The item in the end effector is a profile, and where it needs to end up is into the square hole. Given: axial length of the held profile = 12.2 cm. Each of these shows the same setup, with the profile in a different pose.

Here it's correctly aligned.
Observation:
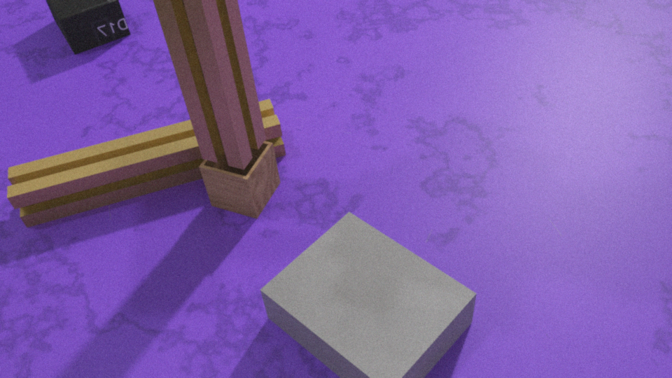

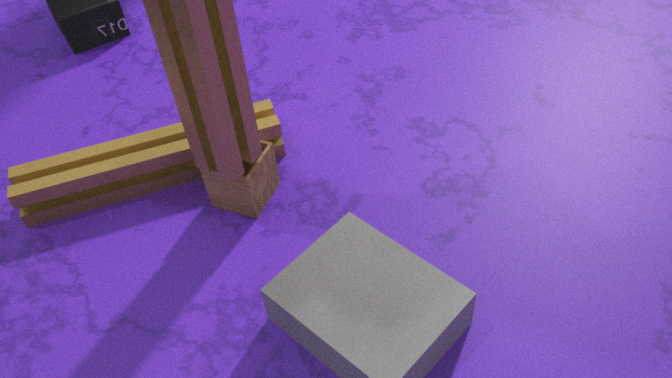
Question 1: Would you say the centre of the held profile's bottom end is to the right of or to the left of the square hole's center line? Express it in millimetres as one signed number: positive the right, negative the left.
-3.3
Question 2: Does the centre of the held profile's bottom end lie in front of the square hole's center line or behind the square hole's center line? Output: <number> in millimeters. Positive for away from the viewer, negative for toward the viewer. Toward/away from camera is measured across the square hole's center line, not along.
-5.1
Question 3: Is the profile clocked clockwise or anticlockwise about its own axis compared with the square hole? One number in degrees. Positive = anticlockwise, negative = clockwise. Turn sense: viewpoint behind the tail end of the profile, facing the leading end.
-9
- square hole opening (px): (236, 154)
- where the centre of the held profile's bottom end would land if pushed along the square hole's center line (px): (230, 164)

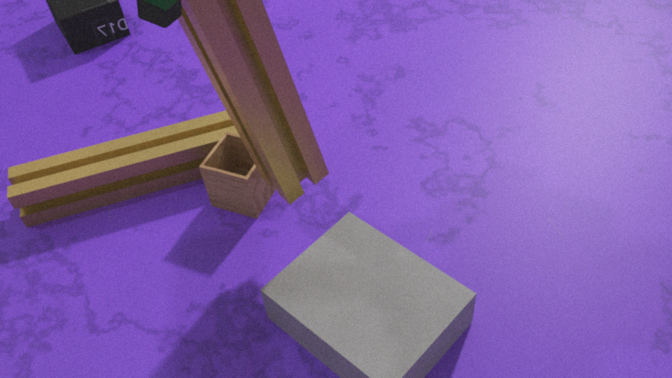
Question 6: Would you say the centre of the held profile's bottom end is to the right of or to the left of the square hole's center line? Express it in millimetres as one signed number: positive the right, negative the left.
21.8
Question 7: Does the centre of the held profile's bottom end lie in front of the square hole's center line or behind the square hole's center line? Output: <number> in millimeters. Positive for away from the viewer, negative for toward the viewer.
-26.3
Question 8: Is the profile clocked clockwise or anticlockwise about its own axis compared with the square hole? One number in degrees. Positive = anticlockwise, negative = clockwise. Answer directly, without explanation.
-29
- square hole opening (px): (236, 154)
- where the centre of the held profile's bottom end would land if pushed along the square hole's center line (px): (296, 186)

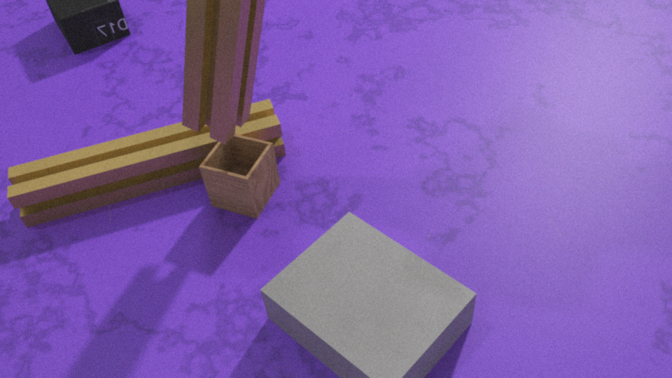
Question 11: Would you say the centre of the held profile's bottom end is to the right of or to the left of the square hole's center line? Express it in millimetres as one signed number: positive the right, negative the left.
-4.4
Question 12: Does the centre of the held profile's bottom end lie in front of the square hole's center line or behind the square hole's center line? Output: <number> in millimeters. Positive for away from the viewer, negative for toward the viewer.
3.2
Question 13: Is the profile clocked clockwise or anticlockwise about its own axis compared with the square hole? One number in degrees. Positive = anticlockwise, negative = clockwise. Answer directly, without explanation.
0
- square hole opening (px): (236, 154)
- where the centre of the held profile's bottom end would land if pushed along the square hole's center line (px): (225, 152)

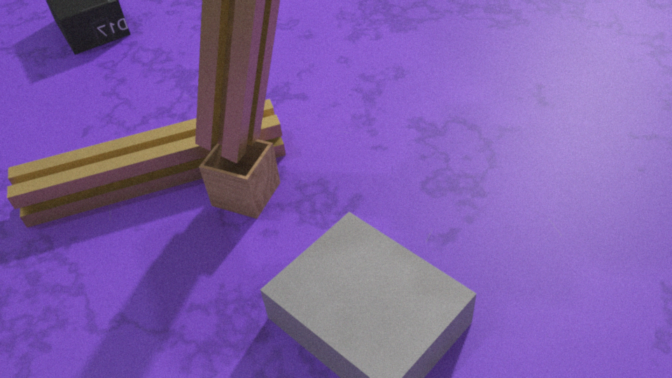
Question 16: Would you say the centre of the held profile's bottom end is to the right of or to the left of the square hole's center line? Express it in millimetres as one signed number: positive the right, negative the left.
-1.8
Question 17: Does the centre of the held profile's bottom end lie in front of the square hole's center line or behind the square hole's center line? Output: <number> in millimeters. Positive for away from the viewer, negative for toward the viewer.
4.4
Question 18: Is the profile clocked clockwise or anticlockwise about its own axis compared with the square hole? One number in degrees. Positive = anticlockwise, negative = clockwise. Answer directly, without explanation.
-1
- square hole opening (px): (236, 154)
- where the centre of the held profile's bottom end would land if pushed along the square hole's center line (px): (230, 149)

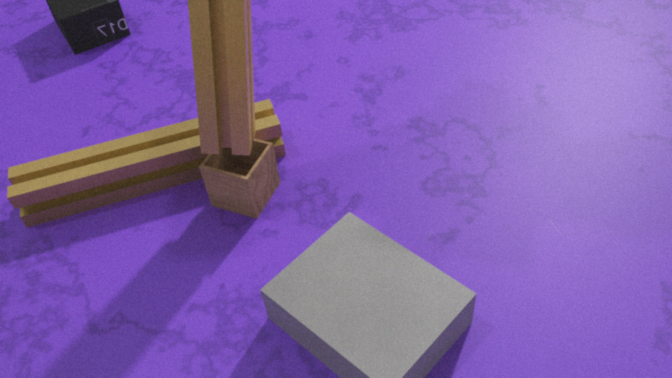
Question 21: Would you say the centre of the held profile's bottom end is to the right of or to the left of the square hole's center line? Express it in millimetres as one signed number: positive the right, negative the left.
-1.6
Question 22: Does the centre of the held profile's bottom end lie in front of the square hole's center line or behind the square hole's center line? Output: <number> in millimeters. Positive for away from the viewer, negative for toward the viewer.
1.1
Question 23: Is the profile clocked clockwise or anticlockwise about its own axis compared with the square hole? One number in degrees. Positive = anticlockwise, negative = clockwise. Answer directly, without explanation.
23
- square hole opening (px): (236, 154)
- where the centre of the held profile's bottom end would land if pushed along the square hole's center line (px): (232, 153)

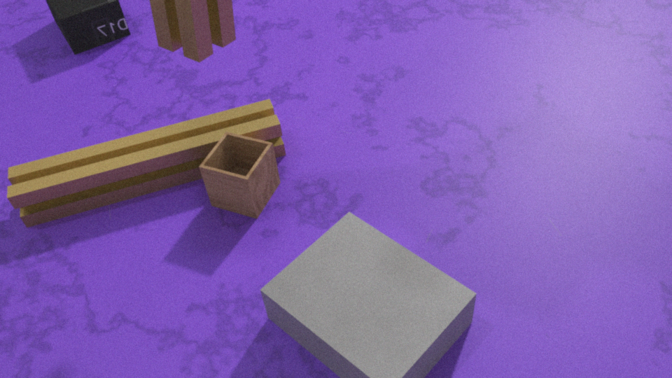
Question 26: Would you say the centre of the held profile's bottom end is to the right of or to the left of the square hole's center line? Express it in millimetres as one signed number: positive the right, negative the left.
-3.5
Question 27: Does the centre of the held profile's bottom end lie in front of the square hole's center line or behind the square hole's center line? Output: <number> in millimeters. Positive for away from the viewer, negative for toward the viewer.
3.2
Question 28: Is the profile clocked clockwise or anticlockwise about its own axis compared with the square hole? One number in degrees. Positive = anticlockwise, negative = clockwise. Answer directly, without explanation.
-10
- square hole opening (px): (236, 154)
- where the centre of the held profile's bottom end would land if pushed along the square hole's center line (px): (227, 151)
